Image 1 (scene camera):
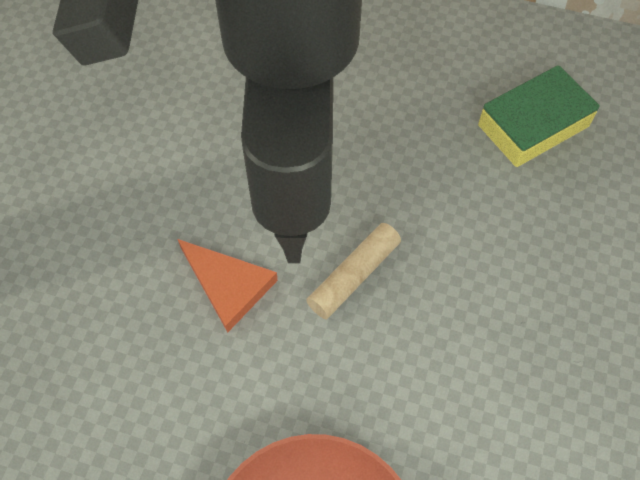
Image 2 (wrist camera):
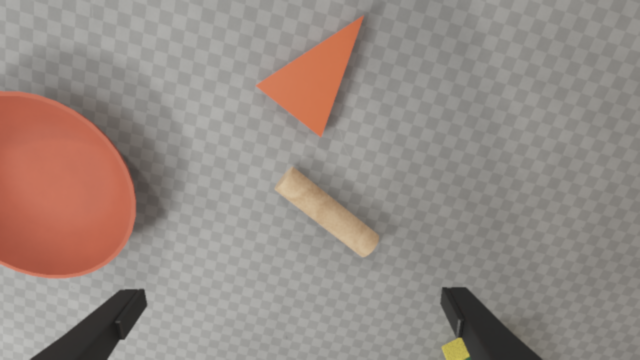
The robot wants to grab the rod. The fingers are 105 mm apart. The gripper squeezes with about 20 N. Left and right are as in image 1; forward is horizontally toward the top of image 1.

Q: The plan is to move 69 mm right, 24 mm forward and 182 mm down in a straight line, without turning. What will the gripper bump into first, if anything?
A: The table
